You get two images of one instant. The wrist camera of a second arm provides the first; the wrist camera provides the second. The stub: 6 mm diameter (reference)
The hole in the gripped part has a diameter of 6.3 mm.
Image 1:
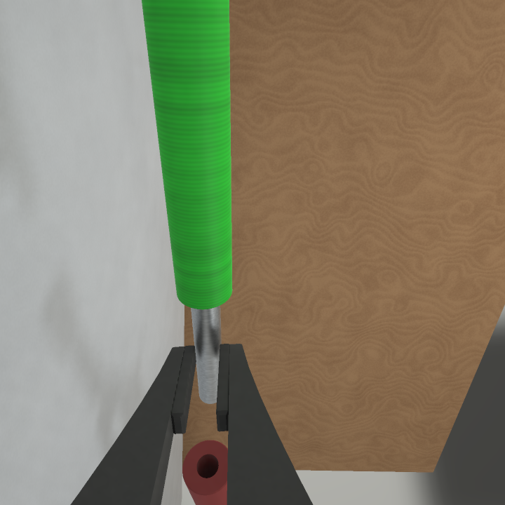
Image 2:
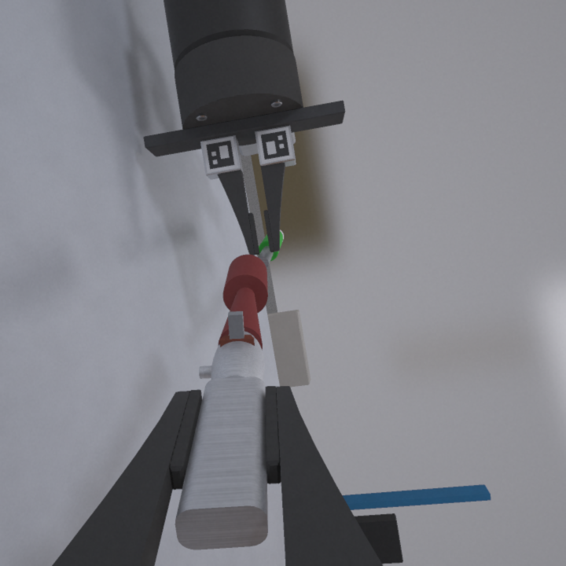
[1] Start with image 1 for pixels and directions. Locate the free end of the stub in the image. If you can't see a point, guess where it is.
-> (211, 393)

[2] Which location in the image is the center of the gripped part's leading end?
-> (207, 465)

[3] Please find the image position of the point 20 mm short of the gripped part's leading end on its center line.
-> (215, 489)

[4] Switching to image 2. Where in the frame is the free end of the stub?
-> (262, 263)

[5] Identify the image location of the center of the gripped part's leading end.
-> (247, 272)

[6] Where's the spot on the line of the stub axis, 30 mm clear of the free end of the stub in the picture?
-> (254, 278)

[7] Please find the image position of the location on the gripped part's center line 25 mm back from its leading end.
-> (245, 297)

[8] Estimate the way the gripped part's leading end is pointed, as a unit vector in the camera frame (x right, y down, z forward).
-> [-0.05, -0.34, 0.94]

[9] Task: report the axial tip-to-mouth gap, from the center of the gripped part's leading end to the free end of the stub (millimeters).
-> 30 mm

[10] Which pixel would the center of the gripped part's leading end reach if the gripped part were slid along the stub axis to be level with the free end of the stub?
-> (256, 258)

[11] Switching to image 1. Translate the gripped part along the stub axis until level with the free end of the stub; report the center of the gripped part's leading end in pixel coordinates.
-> (202, 402)

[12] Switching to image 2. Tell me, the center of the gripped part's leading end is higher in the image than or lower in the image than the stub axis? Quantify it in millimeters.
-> higher, 2 mm

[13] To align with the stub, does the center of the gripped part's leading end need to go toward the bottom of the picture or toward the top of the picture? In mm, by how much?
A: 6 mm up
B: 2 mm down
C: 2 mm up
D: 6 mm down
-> B

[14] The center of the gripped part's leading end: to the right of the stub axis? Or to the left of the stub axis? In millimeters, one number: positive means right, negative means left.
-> -3

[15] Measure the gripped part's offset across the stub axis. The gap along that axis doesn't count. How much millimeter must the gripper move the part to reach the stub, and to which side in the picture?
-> 3 mm to the right

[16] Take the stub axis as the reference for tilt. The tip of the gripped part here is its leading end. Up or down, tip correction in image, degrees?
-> Down 6°

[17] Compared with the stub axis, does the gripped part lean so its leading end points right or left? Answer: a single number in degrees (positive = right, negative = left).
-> -5

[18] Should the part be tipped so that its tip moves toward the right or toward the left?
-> Its tip should move toward the right.
